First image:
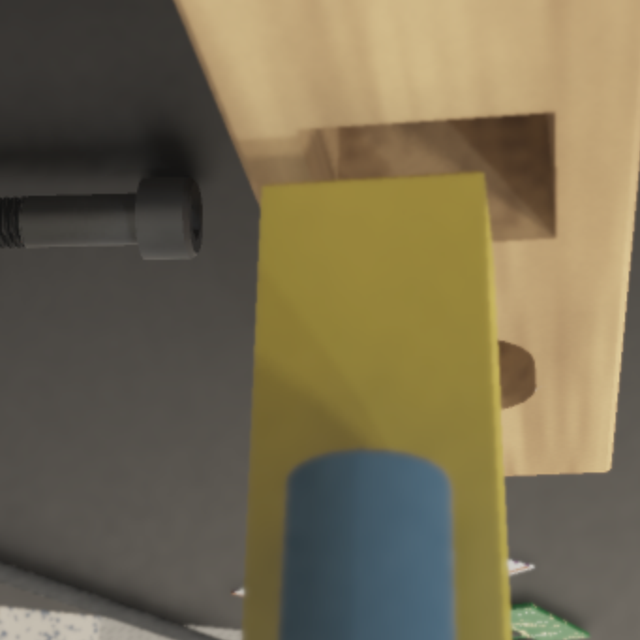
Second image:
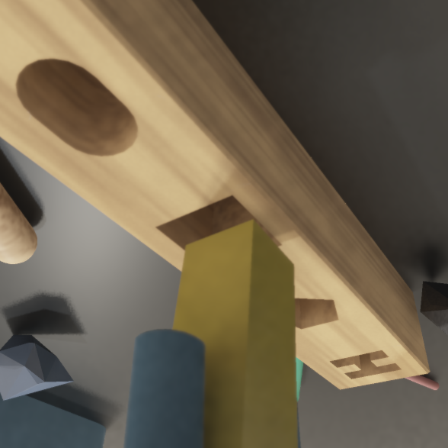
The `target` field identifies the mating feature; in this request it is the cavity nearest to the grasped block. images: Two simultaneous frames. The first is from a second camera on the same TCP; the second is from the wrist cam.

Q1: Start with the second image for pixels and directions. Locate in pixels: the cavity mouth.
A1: [219, 236]

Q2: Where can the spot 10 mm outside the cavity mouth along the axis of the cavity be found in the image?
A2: [218, 269]

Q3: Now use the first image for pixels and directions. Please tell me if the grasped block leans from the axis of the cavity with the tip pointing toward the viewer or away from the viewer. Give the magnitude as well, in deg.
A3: toward, 4.2°

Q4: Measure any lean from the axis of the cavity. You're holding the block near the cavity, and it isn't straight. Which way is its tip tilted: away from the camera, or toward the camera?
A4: toward

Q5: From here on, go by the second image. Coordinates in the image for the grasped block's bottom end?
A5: [240, 253]

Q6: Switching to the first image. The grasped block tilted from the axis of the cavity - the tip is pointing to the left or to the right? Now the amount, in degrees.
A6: left, 0.2°

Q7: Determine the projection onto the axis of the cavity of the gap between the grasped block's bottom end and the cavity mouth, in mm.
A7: 5 mm

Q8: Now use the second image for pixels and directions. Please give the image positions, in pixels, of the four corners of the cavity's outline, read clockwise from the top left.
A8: [155, 227], [232, 194], [282, 245], [209, 270]

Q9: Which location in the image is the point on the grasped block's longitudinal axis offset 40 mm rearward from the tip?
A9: [229, 412]

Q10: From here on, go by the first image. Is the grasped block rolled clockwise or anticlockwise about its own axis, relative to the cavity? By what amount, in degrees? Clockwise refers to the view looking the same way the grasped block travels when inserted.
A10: 0.0°

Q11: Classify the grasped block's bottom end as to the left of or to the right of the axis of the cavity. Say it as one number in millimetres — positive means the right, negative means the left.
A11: -5

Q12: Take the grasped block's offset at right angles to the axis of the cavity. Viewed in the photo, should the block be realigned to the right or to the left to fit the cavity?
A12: Right

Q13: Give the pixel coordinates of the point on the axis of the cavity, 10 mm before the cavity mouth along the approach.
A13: [437, 278]

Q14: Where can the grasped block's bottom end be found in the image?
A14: [385, 223]

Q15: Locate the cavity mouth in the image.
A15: [435, 187]

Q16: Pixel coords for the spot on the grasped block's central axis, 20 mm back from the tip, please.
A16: [386, 429]

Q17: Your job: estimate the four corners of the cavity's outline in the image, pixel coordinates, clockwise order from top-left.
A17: [295, 129], [555, 111], [556, 238], [336, 251]

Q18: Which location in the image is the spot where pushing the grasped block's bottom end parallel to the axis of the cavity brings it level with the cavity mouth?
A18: [385, 175]

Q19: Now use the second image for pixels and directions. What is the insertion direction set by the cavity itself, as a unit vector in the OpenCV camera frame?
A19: [0.04, -0.79, 0.62]

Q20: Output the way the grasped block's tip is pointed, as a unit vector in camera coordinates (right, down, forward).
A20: [0.07, -0.75, 0.66]

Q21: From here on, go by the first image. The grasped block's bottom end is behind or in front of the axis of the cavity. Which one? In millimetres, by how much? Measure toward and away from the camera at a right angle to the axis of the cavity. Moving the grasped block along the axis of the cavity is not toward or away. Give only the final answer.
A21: in front, 2 mm

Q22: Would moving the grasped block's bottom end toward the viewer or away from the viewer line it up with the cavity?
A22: away

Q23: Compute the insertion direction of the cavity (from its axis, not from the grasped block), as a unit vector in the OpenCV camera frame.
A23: [0.00, -0.86, 0.51]

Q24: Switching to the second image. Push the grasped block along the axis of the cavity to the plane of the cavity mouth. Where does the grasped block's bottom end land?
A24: [241, 236]

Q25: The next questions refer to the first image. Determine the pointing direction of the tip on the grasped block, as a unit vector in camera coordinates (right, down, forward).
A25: [-0.01, -0.89, 0.45]
